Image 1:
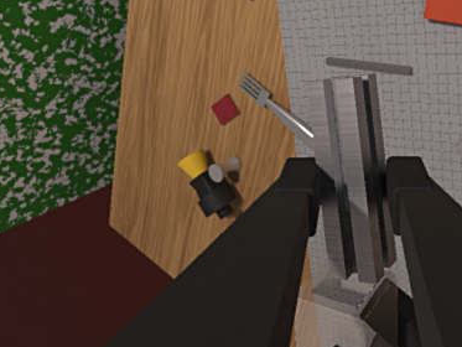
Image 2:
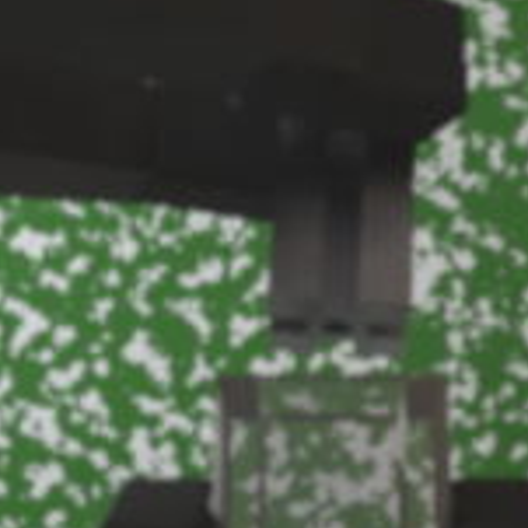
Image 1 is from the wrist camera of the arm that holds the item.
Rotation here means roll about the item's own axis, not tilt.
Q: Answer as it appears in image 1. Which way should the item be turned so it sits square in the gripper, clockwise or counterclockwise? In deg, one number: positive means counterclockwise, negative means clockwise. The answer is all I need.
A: 28

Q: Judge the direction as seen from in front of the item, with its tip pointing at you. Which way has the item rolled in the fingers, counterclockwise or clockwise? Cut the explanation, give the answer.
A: Counterclockwise

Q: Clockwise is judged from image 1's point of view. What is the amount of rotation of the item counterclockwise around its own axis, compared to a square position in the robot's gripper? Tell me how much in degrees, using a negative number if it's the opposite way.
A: -28

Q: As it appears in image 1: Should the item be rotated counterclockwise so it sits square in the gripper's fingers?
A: Yes

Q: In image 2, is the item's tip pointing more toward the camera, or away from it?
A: Toward
